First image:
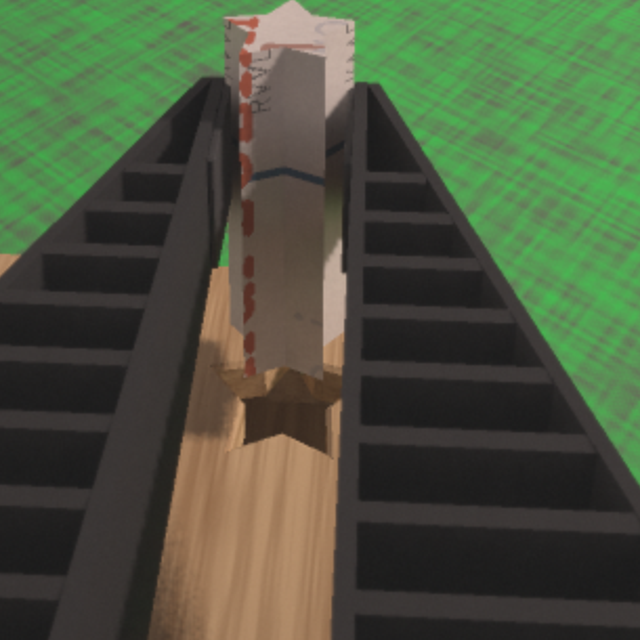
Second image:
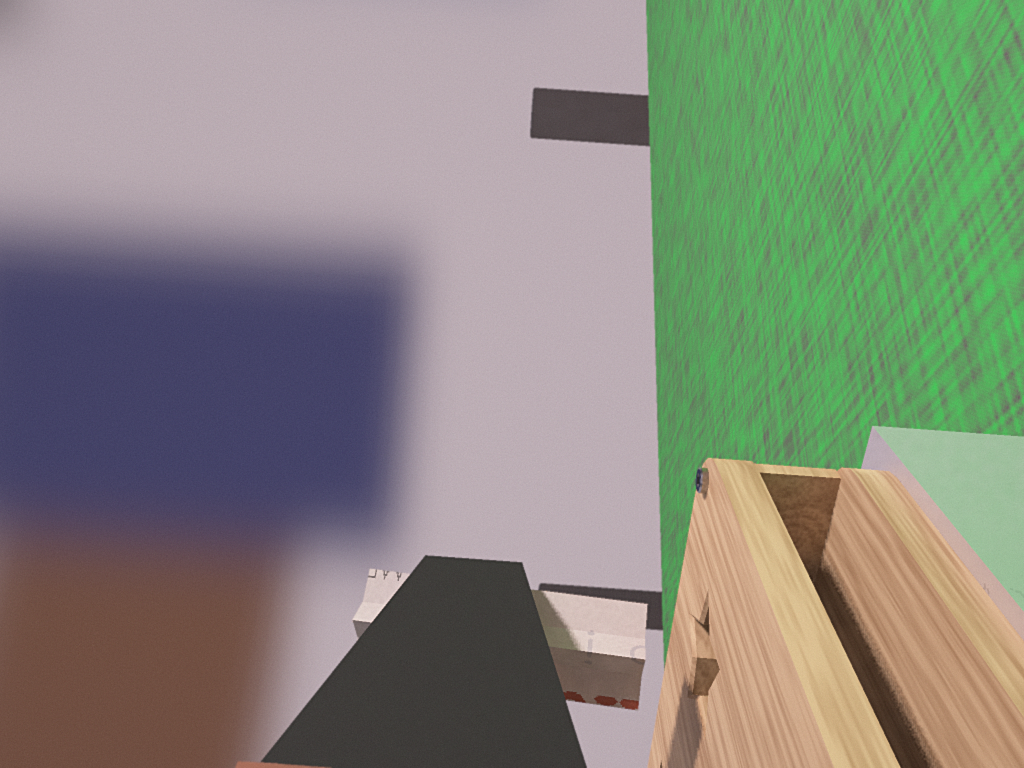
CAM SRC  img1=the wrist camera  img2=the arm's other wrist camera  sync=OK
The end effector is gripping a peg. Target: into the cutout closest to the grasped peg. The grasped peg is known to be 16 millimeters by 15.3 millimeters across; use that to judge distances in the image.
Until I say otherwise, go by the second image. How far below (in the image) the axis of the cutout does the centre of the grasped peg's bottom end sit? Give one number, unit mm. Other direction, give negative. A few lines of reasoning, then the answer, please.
Tip at (641, 655), cutout at (701, 660)
Gap along the axis ≈ 9.5 mm
Pushed straight in, it lands at (701, 659)
Its miss has a component of 1.1 px up in the image
Scale that way ≈ 6.58 px/mm
Offset = 1.1 / 6.58 = 0.2 mm
Final answer: -0.2
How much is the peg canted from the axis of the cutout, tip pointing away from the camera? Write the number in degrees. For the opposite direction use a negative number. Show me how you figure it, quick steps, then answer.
If it were straight, the peg would be seen about 81° from end-on
It's seen about 86° from end-on
Its tail end leans 86 - 81 = 5° farther from the camera, so its tip points closer to the camera
Final answer: -5
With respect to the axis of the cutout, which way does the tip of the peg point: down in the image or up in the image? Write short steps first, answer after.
Tip at (641, 655)
30 mm back along its center line: (456, 630)
If it were straight, that would be at (454, 641)
The difference has a component of 11.4 px up in the image
At about 6.46 px/mm, that's 11.4 / 6.46 = 1.8 mm
Its tail end leans asin(1.8 / 30) = 3° that way, so its tip points down in the image
Final answer: down
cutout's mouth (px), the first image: (286, 392)
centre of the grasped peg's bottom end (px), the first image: (287, 339)
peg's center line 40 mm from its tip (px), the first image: (287, 68)
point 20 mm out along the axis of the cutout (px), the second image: (576, 651)
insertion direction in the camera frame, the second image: [1.00, 0.07, -0.01]
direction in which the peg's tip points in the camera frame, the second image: [0.99, 0.10, -0.10]
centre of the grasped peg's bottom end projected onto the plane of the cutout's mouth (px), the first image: (288, 392)
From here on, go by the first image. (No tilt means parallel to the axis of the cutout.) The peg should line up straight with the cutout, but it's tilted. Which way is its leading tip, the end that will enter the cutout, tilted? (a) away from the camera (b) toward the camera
b
